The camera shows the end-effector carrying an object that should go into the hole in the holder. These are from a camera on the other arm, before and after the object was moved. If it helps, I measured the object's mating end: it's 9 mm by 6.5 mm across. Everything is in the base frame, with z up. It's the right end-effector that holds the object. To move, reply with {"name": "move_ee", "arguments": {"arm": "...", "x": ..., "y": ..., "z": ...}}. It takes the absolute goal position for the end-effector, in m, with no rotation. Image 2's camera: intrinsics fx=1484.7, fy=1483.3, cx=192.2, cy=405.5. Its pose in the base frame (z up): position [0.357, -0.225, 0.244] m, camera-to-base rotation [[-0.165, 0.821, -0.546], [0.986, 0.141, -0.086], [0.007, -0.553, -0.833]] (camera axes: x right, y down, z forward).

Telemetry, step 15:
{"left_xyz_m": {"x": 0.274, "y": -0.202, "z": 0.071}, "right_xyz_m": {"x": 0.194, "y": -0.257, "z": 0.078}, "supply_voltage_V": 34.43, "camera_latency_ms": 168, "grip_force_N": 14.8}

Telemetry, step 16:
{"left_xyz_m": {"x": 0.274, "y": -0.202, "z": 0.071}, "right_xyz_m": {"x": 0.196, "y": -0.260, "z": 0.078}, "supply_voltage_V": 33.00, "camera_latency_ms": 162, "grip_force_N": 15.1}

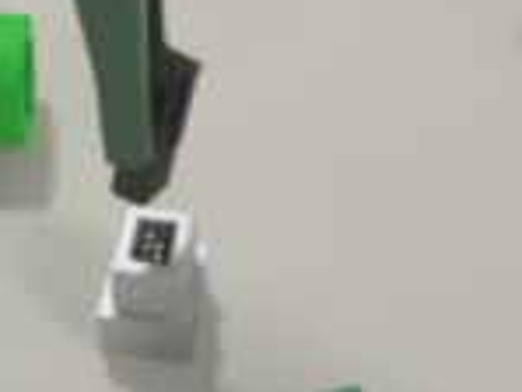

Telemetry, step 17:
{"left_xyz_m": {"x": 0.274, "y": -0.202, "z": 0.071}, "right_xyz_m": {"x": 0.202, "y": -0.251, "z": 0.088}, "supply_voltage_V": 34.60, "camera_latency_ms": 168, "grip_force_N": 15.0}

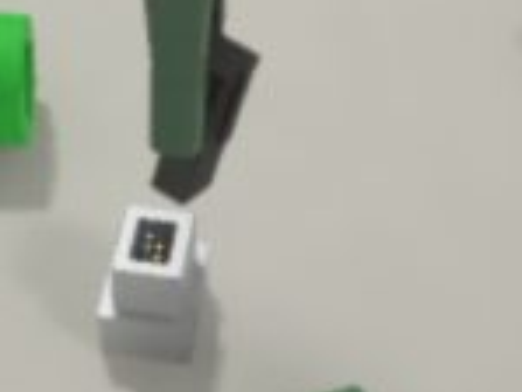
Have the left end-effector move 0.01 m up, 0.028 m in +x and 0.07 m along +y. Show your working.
Now at {"x": 0.274, "y": -0.202, "z": 0.071}
Move by {"x": 0.028, "y": 0.070, "z": 0.010}
x: 0.274 + 0.028 = 0.302
y: -0.202 + 0.070 = -0.132
z: 0.071 + 0.010 = 0.081
Final answer: {"name": "move_ee", "arguments": {"arm": "left", "x": 0.302, "y": -0.132, "z": 0.081}}
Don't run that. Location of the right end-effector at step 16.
{"x": 0.196, "y": -0.260, "z": 0.078}
